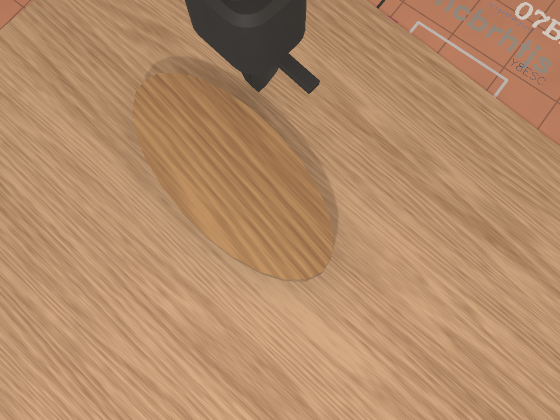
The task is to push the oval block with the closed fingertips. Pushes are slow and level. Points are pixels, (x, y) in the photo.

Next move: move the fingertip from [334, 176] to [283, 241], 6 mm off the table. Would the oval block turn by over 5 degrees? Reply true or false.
true

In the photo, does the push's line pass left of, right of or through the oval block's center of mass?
Right of it

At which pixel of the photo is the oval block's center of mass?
[230, 173]

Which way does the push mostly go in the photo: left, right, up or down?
down
